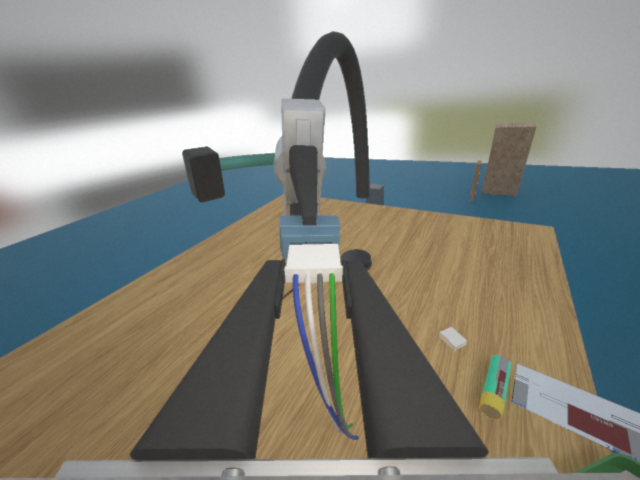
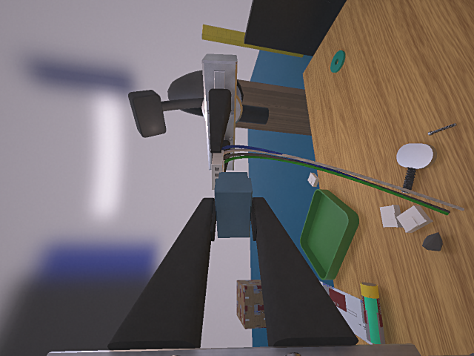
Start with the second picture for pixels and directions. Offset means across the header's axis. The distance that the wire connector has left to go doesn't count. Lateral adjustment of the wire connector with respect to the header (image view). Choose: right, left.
Right
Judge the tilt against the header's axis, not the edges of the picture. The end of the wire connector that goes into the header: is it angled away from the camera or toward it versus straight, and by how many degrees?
Away from the camera, 5°
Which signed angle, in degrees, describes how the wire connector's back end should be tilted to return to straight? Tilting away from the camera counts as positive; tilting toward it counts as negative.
+5°
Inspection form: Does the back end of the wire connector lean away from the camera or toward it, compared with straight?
The back end leans 5° toward the camera.
